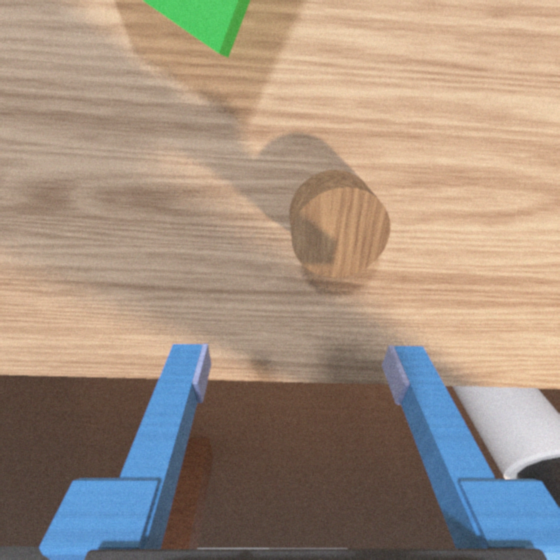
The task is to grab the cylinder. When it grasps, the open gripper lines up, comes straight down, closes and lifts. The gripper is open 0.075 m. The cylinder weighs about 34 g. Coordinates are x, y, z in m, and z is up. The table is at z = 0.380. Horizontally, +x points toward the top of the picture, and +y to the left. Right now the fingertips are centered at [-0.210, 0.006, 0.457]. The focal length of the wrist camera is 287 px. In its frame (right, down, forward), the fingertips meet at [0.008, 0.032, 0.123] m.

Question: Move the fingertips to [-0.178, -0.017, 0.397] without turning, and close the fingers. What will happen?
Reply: It's held firmly, and lifts cleanly.

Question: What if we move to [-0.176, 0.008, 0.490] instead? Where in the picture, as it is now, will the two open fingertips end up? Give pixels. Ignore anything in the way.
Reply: [156, 365] and [439, 367]

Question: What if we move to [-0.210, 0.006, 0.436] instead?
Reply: [218, 320] and [371, 322]

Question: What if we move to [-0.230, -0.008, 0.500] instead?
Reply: [233, 490] and [449, 490]

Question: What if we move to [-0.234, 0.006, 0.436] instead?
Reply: [223, 354] and [363, 355]

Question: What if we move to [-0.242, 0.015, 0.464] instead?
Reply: [195, 412] and [354, 413]

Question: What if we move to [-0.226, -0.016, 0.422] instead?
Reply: [265, 324] and [398, 325]

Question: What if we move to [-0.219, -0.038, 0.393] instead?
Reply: [301, 283] and [420, 284]
